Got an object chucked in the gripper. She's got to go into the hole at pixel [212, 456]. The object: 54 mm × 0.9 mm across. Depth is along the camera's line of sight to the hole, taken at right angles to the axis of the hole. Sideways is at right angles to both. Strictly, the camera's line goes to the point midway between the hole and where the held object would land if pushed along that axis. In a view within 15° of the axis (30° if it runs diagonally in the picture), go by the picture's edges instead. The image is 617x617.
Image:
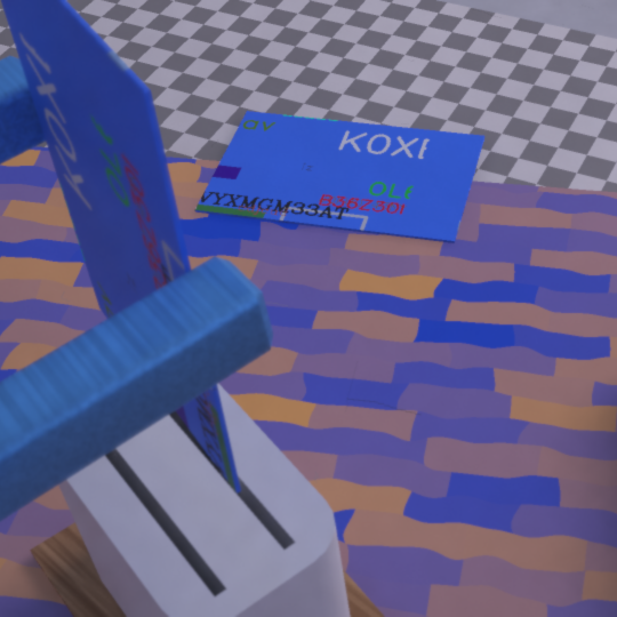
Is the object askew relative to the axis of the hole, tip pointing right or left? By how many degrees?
Left, 1°
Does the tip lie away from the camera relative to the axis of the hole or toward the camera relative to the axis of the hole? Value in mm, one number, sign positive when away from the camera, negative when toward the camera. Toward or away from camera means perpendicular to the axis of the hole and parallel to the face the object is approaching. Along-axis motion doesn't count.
-2.2
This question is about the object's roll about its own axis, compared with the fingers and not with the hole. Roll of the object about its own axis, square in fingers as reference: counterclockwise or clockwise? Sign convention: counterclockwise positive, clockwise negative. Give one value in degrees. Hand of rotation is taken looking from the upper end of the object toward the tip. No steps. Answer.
-3
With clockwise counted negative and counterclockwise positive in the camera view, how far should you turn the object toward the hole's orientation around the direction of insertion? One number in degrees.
+3°
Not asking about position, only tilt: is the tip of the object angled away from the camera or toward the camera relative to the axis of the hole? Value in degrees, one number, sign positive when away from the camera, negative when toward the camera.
2
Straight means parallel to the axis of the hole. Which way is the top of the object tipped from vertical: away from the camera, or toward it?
toward
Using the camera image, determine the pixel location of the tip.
[165, 394]
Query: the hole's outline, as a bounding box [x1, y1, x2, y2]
[139, 374, 295, 550]
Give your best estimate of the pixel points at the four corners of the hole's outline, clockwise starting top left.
[139, 380], [149, 374], [295, 542], [284, 550]
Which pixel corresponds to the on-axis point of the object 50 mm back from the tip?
[109, 193]
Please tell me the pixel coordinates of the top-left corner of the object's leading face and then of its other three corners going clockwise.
[102, 313], [107, 311], [237, 485], [232, 488]
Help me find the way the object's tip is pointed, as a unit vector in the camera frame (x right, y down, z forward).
[0.01, 0.67, 0.74]
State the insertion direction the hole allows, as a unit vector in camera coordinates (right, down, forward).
[0.03, 0.69, 0.72]
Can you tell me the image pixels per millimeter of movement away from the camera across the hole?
3.9
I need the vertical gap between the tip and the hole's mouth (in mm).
24.5 mm
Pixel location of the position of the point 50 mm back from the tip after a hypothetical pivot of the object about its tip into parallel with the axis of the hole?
[102, 187]
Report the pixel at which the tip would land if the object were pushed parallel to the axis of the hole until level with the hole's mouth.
[189, 472]
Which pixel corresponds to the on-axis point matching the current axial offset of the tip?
[190, 377]
